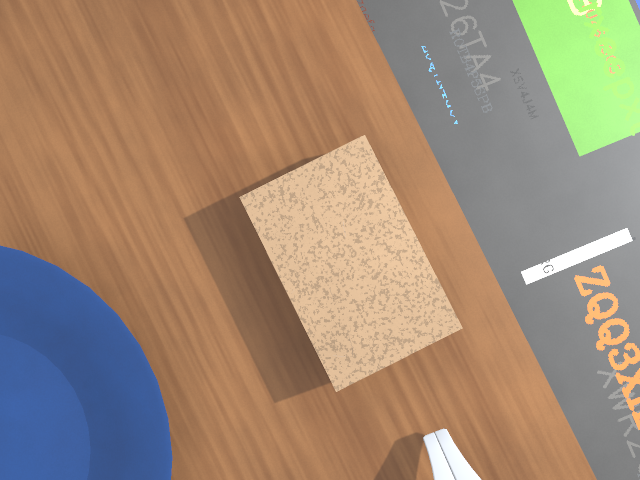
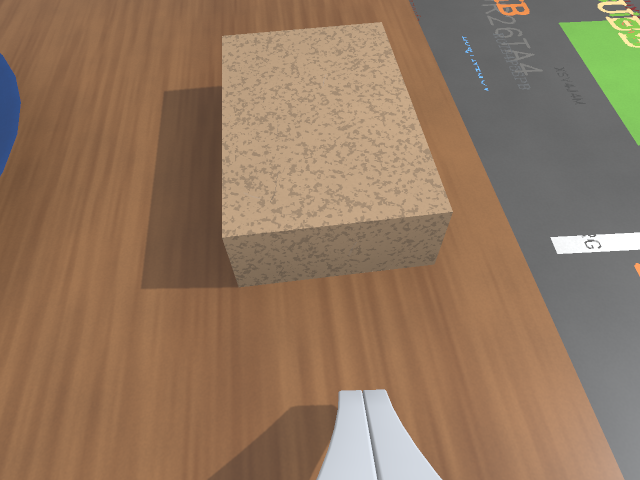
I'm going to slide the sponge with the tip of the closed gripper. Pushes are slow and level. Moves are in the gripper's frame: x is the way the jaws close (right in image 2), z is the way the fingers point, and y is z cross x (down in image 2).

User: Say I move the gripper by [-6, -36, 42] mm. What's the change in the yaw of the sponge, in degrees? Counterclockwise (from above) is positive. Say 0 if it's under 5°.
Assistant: 0

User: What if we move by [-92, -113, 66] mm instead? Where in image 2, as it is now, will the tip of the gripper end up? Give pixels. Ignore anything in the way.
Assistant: [87, 18]

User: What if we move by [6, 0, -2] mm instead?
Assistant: [385, 399]
